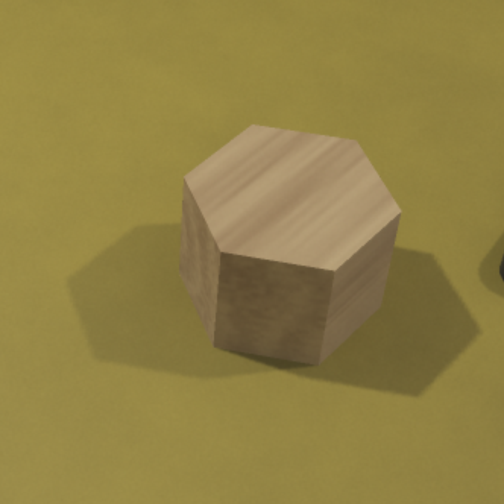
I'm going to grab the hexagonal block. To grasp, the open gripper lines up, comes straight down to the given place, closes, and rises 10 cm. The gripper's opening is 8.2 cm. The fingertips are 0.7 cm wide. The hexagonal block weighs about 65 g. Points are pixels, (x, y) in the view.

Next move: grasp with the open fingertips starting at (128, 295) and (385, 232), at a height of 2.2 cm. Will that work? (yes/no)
yes
